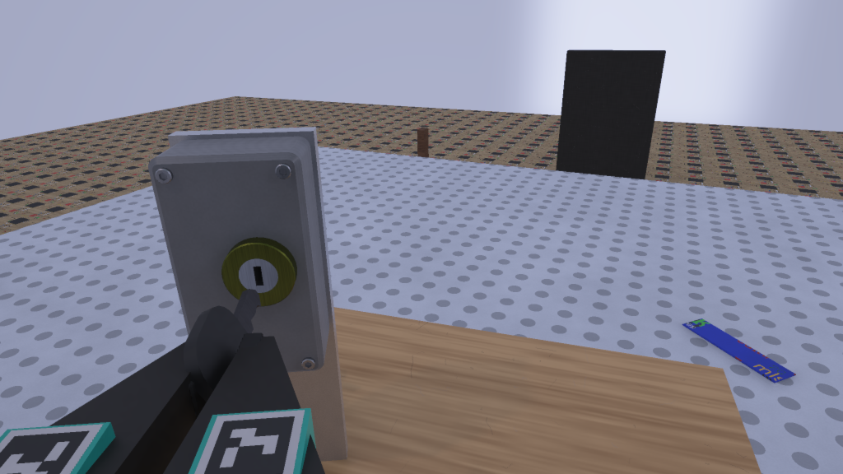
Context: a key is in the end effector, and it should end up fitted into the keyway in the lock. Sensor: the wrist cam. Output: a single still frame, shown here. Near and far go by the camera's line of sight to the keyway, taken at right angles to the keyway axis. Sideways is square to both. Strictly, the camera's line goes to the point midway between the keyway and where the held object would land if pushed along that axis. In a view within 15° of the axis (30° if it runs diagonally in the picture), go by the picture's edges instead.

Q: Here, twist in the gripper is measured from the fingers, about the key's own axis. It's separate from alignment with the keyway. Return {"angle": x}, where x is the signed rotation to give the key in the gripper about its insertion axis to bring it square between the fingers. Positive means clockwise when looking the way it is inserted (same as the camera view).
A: {"angle": 22}

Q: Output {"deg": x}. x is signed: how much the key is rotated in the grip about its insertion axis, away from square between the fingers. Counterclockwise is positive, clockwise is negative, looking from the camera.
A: {"deg": 22}

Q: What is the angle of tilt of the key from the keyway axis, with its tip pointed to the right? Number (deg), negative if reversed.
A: -2

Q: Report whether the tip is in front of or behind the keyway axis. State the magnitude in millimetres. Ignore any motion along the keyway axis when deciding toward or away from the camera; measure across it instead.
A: 3.8 mm in front

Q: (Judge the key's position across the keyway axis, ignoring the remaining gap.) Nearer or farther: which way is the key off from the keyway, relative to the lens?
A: Nearer

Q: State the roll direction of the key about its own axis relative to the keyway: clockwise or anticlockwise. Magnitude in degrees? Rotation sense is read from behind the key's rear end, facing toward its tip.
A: 22° anticlockwise

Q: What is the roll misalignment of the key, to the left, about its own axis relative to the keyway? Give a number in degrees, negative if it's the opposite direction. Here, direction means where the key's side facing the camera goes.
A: 22
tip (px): [254, 293]
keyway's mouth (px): [258, 276]
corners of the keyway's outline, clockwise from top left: [253, 266], [260, 266], [263, 285], [256, 285]
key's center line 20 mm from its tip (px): [239, 333]
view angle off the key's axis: 34°
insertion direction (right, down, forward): [-0.08, -0.40, 0.91]
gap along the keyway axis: 17.4 mm
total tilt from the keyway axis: 3°
